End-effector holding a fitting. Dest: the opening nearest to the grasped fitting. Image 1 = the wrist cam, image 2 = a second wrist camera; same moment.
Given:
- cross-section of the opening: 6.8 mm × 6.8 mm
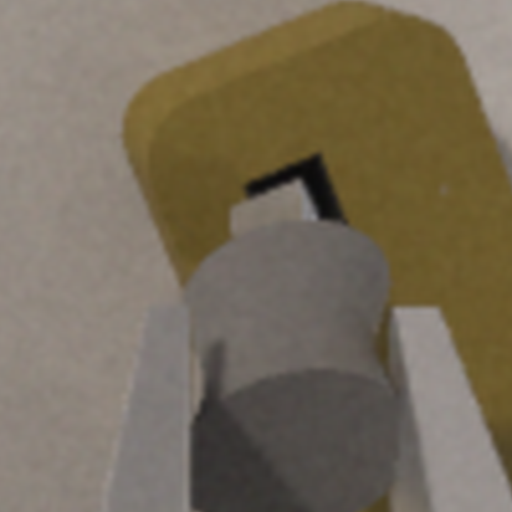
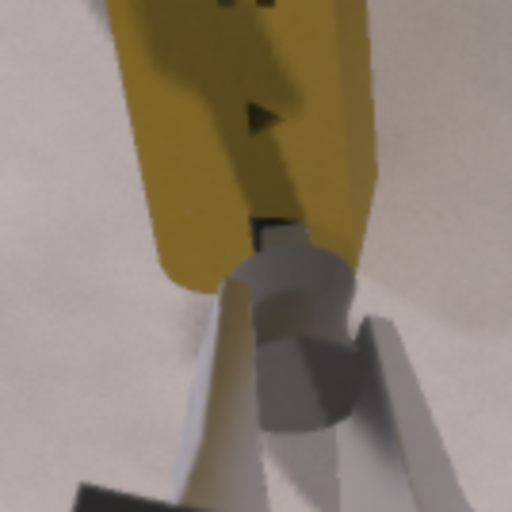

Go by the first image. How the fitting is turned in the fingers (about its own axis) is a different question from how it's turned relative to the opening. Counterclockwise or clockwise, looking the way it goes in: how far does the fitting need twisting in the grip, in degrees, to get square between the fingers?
clockwise, 25 degrees
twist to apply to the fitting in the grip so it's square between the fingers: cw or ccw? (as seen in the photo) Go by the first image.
cw
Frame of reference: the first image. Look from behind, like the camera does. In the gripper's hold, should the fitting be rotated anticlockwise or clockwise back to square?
It should be rotated clockwise by 25 degrees.
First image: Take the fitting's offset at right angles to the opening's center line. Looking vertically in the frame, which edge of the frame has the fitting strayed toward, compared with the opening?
The bottom edge
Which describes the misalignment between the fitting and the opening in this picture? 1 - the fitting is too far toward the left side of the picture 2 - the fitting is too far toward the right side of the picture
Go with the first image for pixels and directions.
1
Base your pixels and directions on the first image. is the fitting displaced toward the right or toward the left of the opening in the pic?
toward the left
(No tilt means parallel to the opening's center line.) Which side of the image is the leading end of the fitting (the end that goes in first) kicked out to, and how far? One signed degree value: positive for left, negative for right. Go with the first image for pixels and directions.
-7°
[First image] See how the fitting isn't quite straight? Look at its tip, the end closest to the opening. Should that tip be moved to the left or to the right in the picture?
Left
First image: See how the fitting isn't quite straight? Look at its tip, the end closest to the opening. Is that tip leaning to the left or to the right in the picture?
Right
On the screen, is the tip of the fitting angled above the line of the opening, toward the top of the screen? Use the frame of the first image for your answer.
Yes
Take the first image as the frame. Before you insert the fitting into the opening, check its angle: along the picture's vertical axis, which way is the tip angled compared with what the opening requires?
Up
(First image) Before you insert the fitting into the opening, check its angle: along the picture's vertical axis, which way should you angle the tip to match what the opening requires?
Down
